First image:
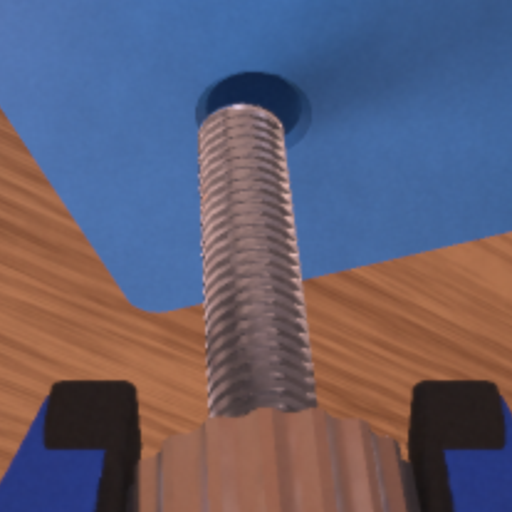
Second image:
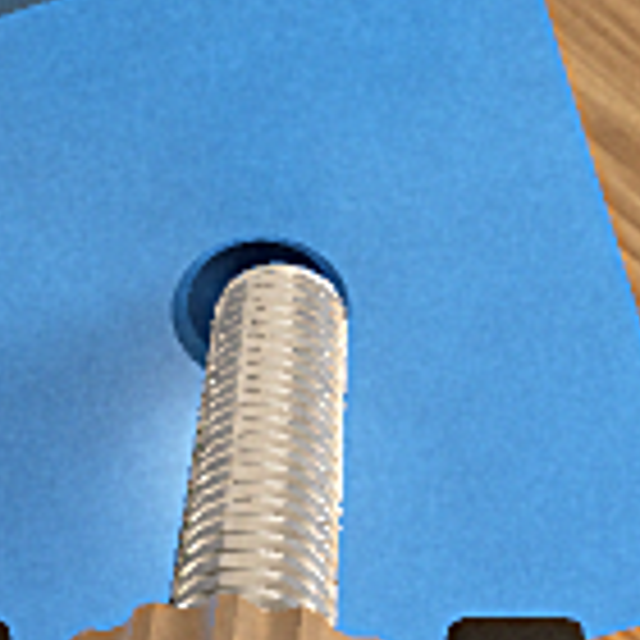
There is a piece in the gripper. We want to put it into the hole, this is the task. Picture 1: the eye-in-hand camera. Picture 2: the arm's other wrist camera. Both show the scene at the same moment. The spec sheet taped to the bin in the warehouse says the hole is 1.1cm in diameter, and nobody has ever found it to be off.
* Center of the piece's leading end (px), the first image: (240, 134)
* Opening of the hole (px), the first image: (253, 115)
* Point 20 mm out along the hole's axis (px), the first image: (250, 249)
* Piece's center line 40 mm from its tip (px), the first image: (266, 452)
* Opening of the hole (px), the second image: (260, 312)
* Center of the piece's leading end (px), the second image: (280, 317)
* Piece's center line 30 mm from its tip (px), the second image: (253, 595)
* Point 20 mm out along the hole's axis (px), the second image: (265, 479)
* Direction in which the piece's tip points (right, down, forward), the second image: [0.08, -0.43, 0.90]
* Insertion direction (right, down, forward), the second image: [0.00, -0.43, 0.90]
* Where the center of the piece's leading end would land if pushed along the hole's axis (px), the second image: (280, 302)
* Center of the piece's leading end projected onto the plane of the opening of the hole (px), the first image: (240, 121)
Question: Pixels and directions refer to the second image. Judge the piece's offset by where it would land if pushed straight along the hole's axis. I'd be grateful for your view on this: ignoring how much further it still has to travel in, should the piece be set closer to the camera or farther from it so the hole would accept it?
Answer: farther
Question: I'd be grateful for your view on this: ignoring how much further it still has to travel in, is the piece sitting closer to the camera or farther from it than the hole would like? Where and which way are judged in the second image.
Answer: closer
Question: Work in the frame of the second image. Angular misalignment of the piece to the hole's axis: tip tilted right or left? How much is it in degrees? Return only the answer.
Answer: Right, 4.5°
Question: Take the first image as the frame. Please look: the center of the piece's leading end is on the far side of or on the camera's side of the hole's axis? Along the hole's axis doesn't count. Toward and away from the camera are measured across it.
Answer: Far side
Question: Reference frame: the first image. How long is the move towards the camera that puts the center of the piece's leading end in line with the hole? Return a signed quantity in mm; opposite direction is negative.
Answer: 1
